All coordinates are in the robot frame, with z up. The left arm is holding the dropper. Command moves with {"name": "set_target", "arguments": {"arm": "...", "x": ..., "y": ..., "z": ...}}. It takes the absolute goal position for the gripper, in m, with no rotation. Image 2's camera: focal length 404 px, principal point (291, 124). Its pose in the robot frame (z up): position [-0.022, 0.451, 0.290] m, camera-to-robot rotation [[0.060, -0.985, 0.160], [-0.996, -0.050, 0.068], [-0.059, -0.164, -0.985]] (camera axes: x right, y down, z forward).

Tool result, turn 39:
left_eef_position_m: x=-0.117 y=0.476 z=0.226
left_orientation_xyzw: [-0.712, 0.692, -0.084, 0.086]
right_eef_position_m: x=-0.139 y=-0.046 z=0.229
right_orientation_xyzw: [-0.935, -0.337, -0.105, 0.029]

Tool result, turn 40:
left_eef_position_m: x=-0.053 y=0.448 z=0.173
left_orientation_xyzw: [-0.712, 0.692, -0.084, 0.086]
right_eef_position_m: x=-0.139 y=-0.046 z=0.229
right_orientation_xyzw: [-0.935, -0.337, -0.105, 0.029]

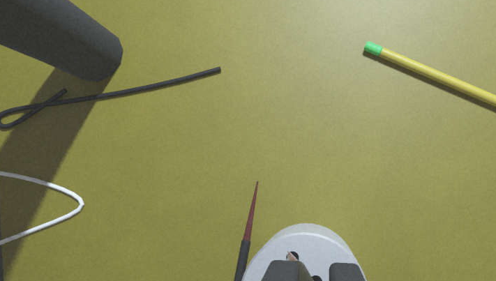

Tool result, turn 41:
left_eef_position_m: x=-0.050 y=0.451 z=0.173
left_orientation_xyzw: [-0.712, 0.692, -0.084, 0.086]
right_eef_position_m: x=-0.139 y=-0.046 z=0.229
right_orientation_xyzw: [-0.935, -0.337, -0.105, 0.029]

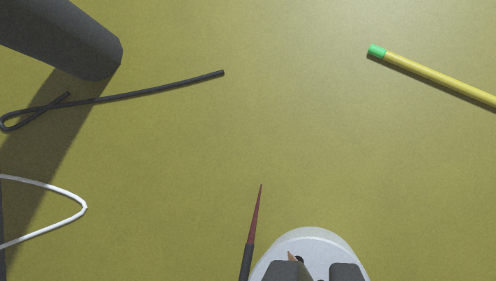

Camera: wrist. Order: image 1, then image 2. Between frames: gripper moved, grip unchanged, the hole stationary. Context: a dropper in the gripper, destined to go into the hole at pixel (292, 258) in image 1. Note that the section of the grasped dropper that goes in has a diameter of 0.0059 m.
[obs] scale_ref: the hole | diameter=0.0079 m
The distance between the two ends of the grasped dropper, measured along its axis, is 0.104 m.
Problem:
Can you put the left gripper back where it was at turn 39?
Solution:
{"name": "set_target", "arguments": {"arm": "left", "x": -0.117, "y": 0.476, "z": 0.226}}
